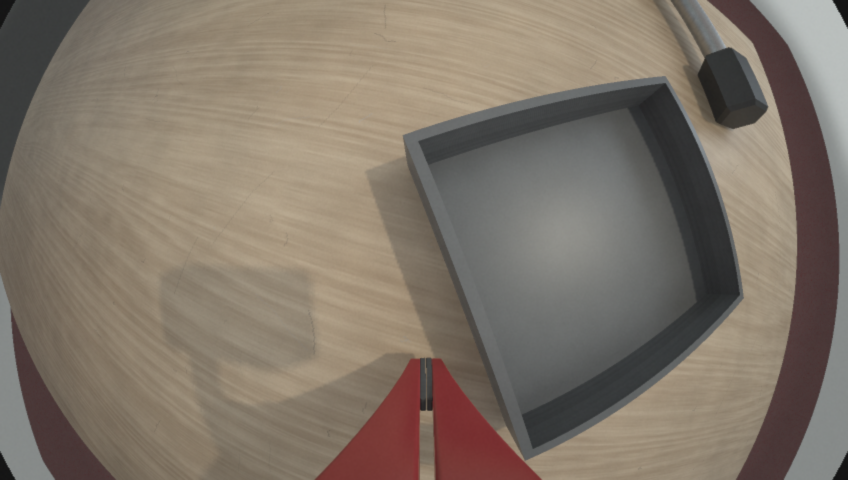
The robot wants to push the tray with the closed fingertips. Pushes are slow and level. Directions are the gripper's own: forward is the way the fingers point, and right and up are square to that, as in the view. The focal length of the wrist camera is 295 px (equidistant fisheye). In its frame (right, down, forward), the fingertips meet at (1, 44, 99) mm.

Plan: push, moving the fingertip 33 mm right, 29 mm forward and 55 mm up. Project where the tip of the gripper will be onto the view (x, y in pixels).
(512, 191)

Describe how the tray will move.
It slides, and turns clockwise by about 20° (seen from above).
